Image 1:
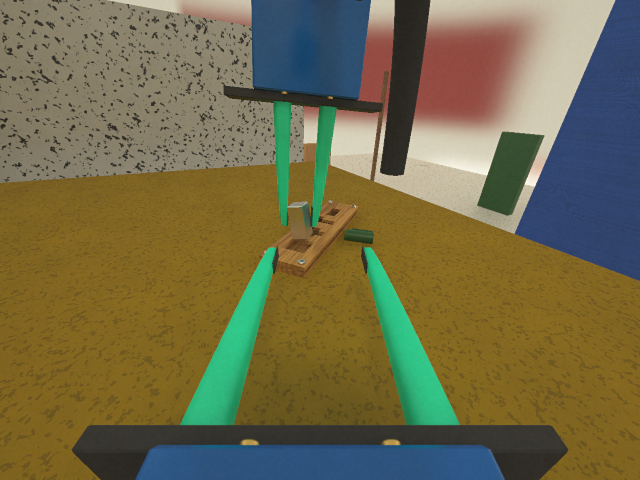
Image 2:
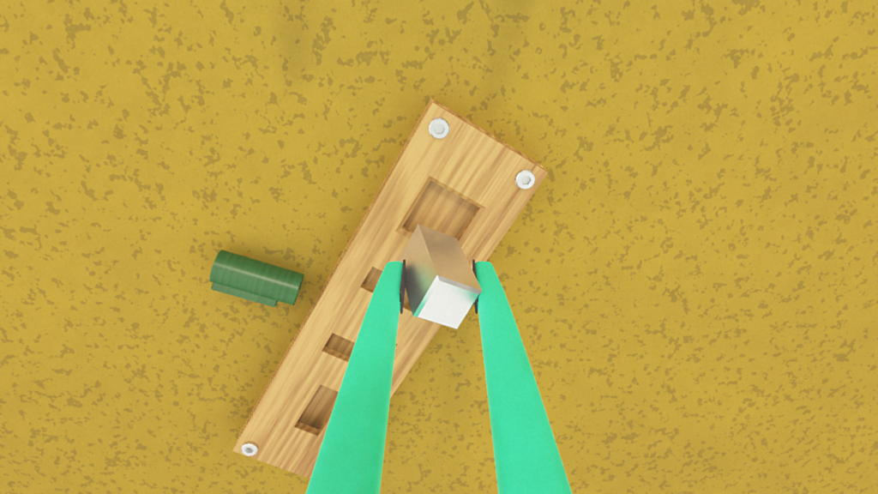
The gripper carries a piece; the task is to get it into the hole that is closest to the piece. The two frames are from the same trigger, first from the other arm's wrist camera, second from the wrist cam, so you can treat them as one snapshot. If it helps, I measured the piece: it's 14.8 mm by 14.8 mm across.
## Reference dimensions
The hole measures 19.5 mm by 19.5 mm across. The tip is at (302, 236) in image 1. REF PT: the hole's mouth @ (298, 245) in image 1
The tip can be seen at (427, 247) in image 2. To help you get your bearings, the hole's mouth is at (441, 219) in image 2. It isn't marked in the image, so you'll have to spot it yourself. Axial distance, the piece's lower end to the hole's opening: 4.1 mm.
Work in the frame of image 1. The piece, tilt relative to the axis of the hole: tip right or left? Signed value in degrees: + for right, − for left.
+9
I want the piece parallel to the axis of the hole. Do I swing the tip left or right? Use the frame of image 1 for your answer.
left
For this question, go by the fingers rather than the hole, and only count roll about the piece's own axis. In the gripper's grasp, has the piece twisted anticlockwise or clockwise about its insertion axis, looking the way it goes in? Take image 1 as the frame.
Clockwise
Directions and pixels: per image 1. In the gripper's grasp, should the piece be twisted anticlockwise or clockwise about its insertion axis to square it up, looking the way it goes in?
Anticlockwise
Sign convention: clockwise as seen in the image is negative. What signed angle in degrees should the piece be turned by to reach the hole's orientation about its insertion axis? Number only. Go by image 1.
-3
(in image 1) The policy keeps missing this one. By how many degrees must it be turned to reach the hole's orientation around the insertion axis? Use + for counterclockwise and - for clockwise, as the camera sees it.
-3°
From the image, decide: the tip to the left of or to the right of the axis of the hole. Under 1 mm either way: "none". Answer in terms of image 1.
right
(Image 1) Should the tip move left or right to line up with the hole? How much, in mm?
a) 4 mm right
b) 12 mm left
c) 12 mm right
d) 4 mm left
d
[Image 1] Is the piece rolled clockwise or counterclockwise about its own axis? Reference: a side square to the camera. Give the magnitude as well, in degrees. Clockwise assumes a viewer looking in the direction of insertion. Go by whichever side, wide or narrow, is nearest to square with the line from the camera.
Hard to tell from this view: probably between 45° clockwise and 14° clockwise. A closer look or another angle would help.
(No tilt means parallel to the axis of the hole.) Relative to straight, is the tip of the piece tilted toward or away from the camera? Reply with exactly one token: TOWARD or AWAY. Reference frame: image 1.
TOWARD
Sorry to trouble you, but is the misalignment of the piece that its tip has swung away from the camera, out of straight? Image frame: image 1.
No
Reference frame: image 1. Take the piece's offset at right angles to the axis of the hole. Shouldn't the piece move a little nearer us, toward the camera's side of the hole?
Yes
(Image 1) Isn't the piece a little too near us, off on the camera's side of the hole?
No
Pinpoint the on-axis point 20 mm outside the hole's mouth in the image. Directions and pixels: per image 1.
(298, 225)
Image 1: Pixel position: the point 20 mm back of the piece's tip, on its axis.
(299, 216)
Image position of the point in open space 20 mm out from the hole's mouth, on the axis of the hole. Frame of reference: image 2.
(444, 244)
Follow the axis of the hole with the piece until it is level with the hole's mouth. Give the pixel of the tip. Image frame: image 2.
(426, 242)
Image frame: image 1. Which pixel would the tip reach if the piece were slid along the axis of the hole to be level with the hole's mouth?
(302, 240)
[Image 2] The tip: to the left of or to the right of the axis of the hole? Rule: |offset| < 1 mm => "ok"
left
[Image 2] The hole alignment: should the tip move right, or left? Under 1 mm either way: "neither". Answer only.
right
